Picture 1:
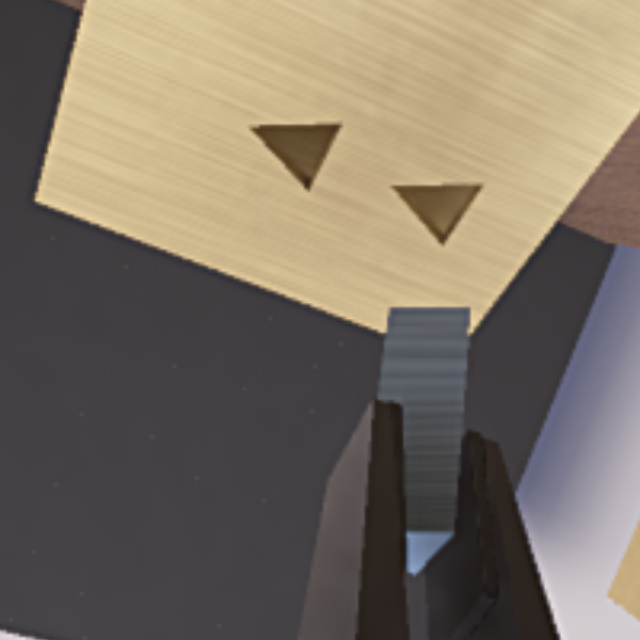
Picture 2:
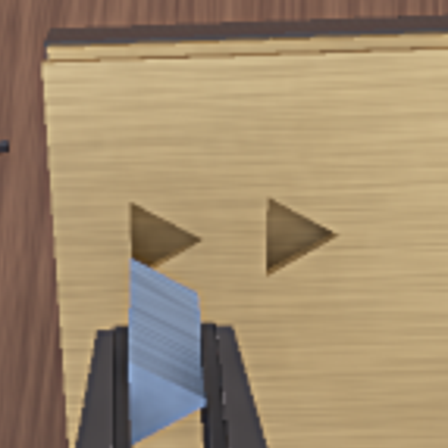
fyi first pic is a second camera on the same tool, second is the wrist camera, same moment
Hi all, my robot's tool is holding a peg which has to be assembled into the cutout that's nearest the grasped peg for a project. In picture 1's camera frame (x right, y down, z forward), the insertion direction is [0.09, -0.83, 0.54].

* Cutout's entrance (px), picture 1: (439, 206)
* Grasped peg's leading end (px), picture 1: (431, 324)
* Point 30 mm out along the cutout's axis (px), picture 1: (425, 336)
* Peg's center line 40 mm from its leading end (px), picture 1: (410, 533)
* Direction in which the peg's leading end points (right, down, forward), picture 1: [0.09, -0.83, 0.54]
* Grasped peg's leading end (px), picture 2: (153, 293)
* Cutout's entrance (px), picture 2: (155, 241)
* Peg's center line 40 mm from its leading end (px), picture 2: (157, 396)
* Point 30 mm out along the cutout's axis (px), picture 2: (157, 298)
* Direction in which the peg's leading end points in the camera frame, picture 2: [0.00, -0.48, 0.88]
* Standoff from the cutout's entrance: 27.2 mm
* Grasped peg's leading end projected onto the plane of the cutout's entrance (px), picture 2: (151, 242)
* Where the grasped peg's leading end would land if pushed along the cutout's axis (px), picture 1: (443, 207)
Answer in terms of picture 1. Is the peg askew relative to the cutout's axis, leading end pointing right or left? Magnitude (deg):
0°
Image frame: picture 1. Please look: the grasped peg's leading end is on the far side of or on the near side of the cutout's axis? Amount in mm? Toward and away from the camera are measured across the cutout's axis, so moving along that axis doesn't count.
Far side, 0.1 mm
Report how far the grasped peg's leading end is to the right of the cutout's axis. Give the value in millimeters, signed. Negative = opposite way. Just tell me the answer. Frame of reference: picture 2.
-0.7
